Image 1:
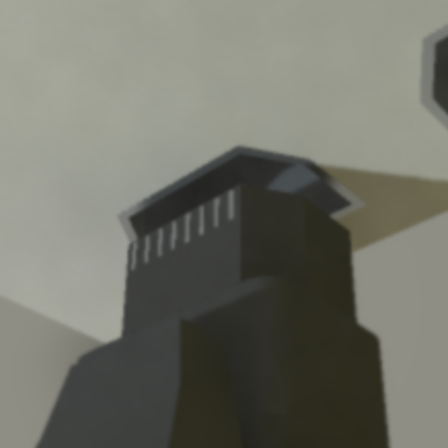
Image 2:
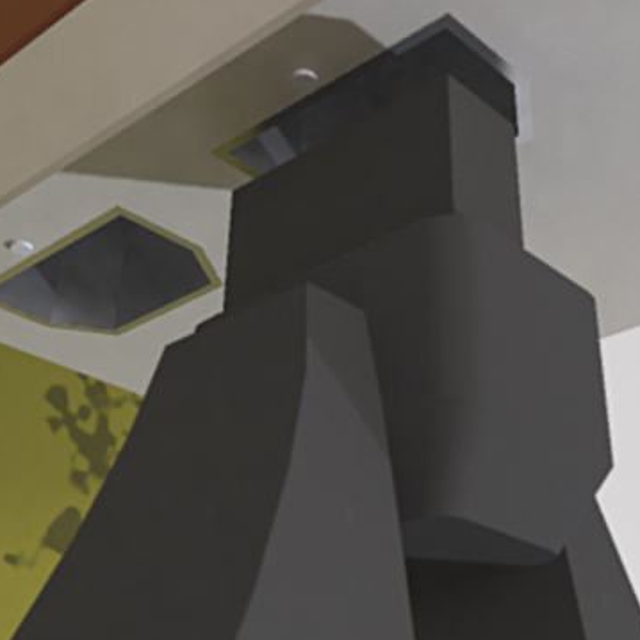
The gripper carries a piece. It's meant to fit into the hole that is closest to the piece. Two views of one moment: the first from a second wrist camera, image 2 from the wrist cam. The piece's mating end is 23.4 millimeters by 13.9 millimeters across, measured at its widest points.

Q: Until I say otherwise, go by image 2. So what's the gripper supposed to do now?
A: It's lined up and straight, so guide it straight in.
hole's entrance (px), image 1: (226, 216)
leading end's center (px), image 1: (225, 242)
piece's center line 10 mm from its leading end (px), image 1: (225, 321)
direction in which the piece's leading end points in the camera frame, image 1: [0.00, -0.87, 0.50]
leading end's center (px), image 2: (389, 171)
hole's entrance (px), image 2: (387, 135)
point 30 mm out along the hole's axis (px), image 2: (389, 475)
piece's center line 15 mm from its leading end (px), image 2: (390, 333)
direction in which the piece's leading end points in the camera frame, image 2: [0.00, -0.87, 0.50]
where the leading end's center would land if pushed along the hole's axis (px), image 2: (388, 137)
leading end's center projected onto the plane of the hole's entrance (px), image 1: (226, 215)
